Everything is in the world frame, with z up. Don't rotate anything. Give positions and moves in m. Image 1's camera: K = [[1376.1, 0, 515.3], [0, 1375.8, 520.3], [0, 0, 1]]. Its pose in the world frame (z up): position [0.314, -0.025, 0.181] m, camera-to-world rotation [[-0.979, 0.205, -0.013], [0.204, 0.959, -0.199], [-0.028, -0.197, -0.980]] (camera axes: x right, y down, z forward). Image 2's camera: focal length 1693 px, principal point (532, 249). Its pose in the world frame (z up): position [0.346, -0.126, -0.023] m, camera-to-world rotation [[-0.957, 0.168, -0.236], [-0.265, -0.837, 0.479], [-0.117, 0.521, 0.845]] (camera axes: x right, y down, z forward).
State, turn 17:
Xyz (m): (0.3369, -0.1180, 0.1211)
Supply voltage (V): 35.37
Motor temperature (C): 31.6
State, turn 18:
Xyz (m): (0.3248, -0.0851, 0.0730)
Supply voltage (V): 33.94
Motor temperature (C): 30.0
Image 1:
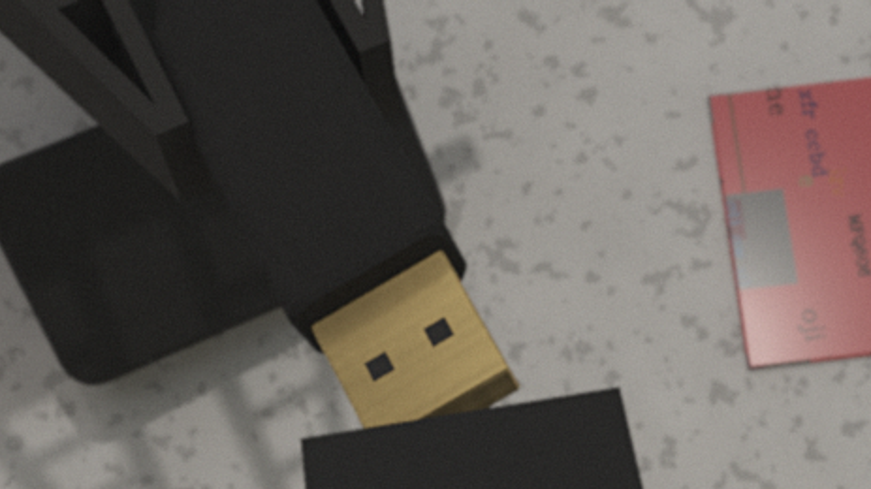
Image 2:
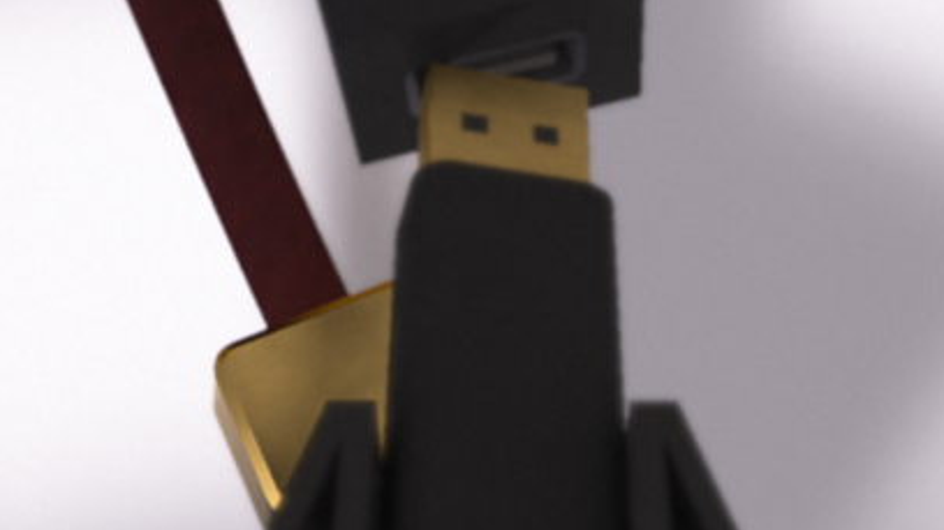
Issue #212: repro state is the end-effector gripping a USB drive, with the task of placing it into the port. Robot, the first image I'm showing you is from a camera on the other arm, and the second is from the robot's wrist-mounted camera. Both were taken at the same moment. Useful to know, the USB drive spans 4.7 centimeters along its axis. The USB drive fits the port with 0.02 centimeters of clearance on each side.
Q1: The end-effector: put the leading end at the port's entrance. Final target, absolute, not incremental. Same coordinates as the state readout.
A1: (0.3248, -0.0831, 0.0729)
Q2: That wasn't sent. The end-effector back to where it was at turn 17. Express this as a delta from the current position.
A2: (0.0121, -0.0329, 0.0481)
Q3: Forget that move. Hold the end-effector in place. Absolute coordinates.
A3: (0.3248, -0.0851, 0.0730)
